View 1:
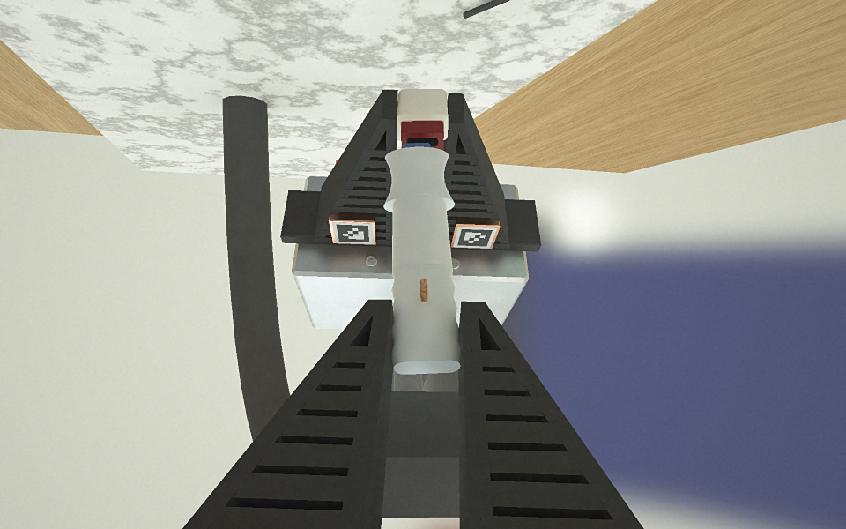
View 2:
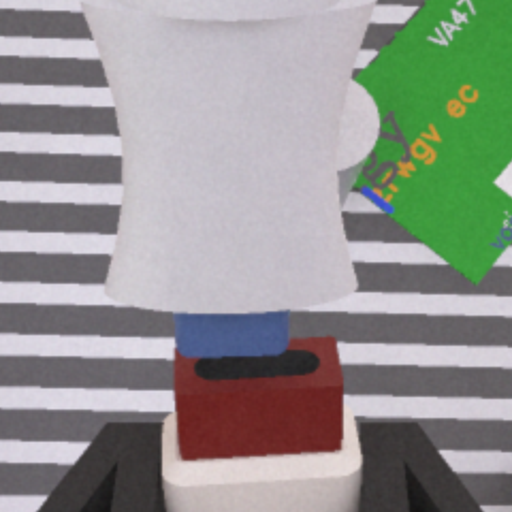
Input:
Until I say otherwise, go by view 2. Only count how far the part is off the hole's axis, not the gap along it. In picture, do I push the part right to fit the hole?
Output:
Yes
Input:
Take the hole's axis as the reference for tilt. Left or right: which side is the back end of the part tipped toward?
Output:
Right
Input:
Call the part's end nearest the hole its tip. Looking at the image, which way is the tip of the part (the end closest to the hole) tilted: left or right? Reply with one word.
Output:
left
